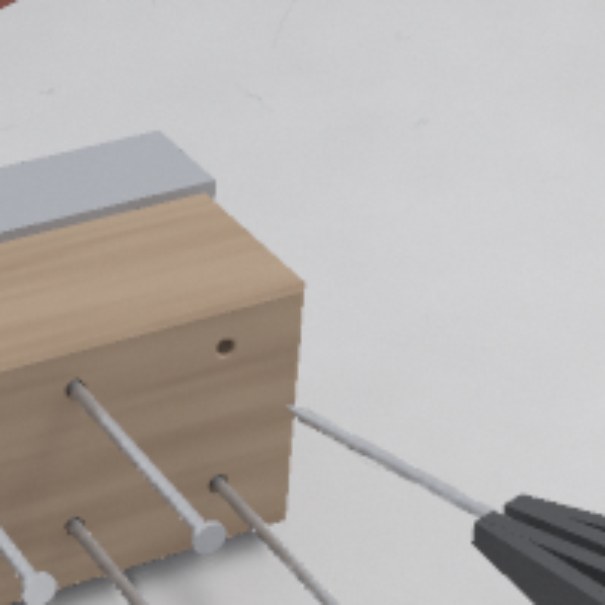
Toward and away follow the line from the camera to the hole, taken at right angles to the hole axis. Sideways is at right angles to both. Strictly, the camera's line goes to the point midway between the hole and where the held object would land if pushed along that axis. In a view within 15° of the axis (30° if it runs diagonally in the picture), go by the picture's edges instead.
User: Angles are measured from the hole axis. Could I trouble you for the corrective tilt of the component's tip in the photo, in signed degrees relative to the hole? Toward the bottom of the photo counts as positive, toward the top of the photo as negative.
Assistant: -13°
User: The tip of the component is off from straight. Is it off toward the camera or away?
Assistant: toward
